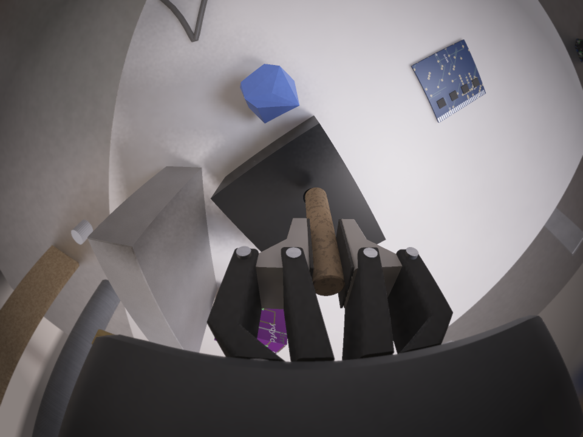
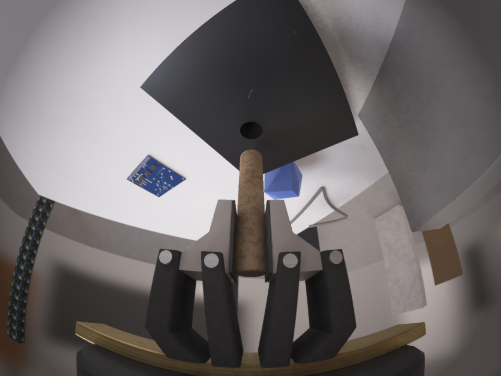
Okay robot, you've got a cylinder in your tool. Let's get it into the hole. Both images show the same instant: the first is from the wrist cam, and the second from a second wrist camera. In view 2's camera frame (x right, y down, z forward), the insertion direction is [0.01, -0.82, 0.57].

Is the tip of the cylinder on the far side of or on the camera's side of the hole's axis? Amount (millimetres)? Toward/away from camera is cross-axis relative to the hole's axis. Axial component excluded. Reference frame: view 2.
7.3 mm to the far side
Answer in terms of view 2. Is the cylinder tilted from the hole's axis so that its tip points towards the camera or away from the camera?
away
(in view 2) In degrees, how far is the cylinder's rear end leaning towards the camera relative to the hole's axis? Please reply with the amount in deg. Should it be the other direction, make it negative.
3
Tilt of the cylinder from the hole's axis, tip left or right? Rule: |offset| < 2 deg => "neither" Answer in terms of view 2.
neither
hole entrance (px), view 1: (313,197)
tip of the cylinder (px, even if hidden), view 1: (315,196)
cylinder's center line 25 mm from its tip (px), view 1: (319,224)
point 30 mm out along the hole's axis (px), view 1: (317,225)
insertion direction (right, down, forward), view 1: [0.01, -0.54, 0.84]
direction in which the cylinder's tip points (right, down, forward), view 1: [0.01, -0.58, 0.81]
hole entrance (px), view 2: (251,130)
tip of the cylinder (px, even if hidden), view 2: (251,157)
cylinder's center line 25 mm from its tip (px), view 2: (251,195)
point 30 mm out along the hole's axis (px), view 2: (251,173)
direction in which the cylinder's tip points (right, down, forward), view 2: [0.01, -0.79, 0.61]
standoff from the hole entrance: 13.2 mm
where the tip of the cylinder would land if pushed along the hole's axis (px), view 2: (251,140)
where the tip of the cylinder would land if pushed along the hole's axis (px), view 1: (314,186)
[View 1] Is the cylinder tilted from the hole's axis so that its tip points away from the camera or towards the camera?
towards
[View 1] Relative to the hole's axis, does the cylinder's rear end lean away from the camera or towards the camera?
away
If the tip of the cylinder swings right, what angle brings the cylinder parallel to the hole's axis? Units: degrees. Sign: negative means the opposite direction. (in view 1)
-1
